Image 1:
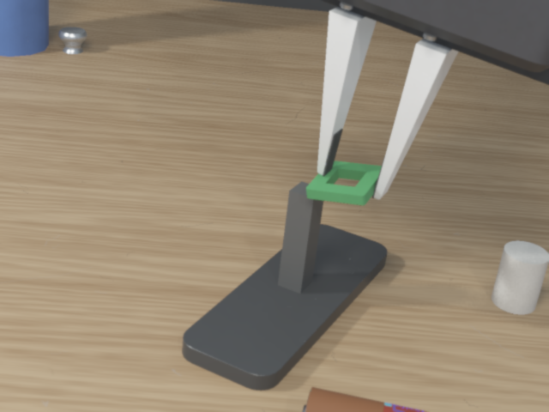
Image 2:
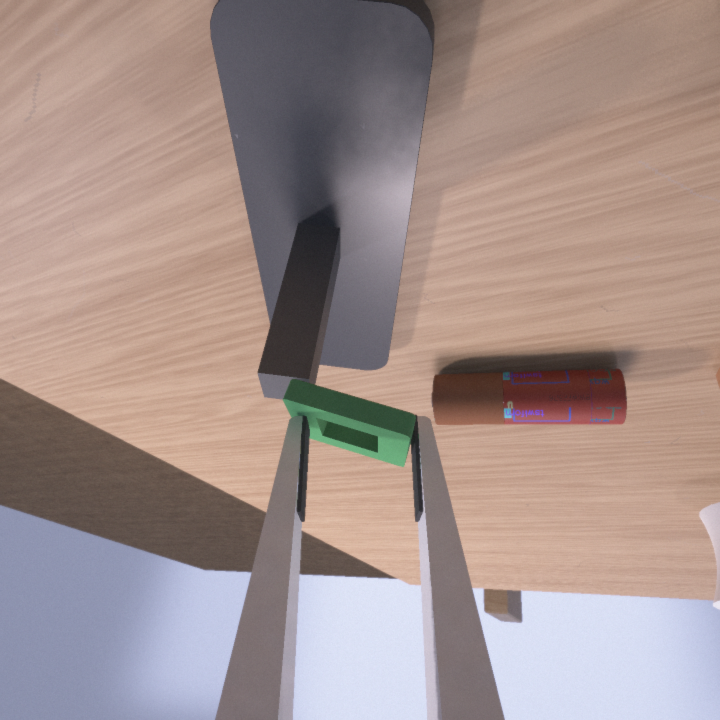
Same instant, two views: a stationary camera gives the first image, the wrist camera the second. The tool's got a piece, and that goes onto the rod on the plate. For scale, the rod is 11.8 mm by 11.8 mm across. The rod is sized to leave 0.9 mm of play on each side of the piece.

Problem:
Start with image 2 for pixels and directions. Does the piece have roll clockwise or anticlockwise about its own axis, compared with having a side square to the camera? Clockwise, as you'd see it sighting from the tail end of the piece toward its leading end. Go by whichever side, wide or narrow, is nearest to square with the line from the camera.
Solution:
Anticlockwise
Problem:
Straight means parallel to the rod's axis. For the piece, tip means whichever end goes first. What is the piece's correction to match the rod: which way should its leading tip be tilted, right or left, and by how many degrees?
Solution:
Left, 10 degrees
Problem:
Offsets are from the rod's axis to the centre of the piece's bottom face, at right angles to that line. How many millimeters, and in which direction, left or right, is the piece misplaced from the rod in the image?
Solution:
16.8 mm, right
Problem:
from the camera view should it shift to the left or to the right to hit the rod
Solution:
to the left
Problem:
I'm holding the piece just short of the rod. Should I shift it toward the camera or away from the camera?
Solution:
I should shift it away from the camera.
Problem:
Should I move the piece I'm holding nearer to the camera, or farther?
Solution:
I should move it farther.
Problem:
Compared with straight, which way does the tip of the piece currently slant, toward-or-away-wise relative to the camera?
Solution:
Toward the camera
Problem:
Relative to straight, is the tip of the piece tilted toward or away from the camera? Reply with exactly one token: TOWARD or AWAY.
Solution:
TOWARD
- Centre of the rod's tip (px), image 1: [307, 189]
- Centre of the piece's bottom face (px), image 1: [347, 187]
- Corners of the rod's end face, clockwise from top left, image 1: [289, 190], [301, 181], [325, 189], [313, 198]
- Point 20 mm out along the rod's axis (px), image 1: [313, 148]
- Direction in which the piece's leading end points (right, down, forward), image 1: [0.13, 0.86, 0.49]
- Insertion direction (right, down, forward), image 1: [-0.10, 0.88, 0.46]
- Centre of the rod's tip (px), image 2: [285, 388]
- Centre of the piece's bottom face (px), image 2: [355, 416]
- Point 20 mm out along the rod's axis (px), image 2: [266, 469]
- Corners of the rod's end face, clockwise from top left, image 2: [257, 372], [309, 379], [311, 403], [264, 397]
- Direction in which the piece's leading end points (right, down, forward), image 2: [0.31, -0.87, 0.39]
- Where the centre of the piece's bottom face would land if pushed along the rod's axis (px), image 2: [358, 392]
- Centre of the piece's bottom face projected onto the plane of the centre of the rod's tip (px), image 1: [345, 199]
